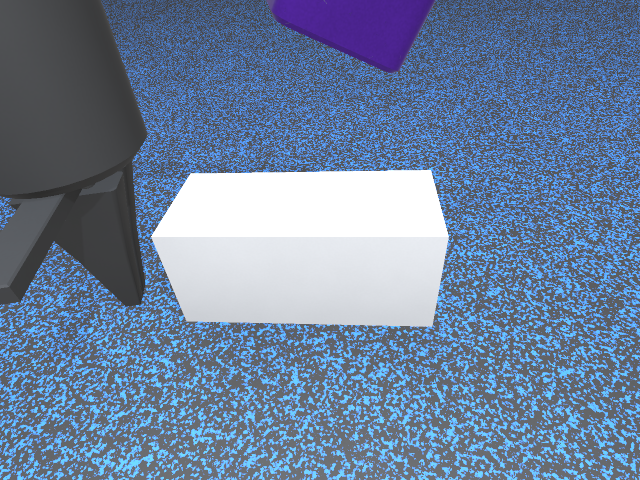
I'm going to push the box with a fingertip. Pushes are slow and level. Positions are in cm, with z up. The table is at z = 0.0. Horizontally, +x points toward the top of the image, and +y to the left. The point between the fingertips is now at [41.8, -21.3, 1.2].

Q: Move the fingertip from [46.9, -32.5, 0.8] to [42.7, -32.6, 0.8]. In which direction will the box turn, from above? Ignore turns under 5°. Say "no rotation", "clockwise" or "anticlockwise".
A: clockwise
